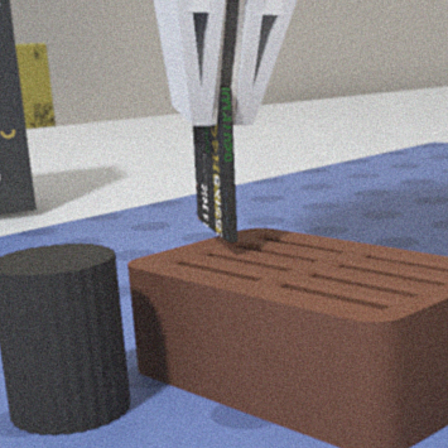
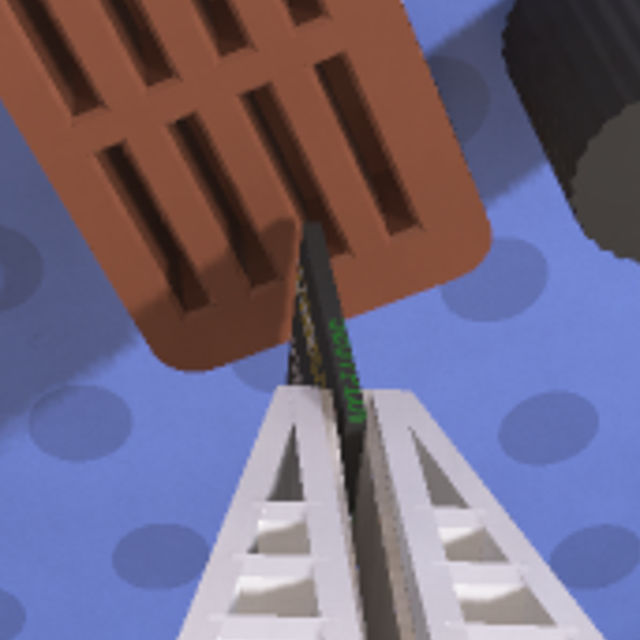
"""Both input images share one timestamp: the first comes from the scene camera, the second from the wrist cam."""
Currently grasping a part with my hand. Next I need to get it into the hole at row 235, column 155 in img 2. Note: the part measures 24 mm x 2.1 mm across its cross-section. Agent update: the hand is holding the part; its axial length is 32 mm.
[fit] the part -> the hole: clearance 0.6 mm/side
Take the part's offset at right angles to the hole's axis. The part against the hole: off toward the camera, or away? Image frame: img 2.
away

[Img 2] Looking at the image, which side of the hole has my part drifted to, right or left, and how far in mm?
Right, 15.1 mm

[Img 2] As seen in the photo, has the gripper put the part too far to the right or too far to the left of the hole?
It has put it too far to the right.

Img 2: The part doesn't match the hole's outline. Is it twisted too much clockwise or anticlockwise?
clockwise

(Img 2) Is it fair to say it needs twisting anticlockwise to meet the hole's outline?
Yes

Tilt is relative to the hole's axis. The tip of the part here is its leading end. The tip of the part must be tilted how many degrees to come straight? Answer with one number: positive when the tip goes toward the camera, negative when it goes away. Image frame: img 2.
+2°

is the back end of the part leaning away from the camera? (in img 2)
no
